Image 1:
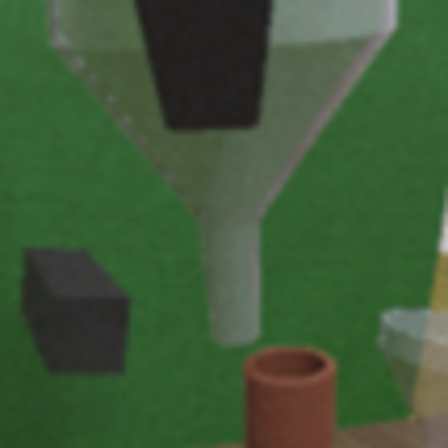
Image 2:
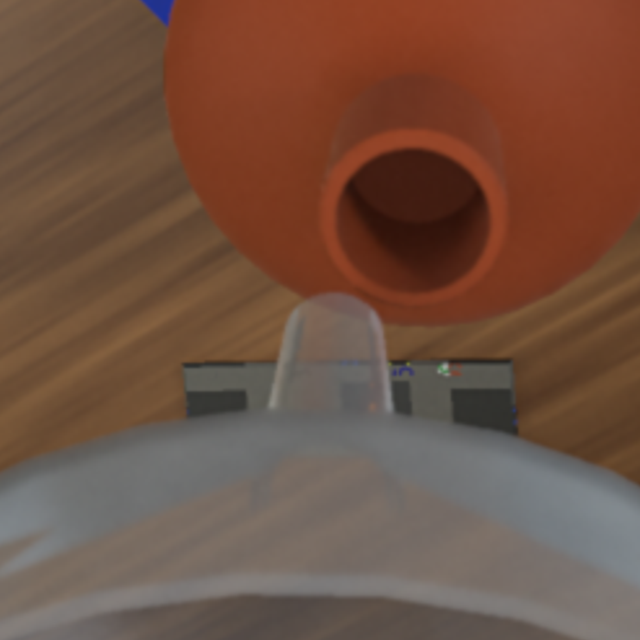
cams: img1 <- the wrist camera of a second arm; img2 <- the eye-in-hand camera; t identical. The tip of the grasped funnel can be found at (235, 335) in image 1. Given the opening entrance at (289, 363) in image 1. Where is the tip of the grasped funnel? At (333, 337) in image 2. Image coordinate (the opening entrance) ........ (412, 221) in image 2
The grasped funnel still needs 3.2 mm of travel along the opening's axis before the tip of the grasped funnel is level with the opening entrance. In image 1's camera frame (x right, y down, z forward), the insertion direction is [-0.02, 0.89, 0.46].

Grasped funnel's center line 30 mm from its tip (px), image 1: (227, 179)
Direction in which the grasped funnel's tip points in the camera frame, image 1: [0.00, 0.86, 0.51]
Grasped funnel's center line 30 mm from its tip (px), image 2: (324, 568)
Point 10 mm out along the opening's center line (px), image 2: (410, 270)
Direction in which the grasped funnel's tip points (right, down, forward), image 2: [-0.01, -0.25, 0.97]
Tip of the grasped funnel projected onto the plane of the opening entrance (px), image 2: (336, 321)
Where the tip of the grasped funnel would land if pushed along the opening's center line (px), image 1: (235, 350)

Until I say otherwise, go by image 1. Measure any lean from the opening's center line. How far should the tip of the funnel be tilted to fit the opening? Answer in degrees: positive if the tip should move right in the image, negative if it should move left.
-2°

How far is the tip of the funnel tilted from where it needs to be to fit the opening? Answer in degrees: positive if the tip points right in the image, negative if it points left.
+2°

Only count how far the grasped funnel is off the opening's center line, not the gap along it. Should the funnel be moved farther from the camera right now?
No

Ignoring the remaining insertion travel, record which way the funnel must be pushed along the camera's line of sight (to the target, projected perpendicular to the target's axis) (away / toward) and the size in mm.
Toward, 6.3 mm

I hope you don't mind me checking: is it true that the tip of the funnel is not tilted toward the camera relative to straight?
Yes

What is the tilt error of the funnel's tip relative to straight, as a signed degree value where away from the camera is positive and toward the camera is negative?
+3°

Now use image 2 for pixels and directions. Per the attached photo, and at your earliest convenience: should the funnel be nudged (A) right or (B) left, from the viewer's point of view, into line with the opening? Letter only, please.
A
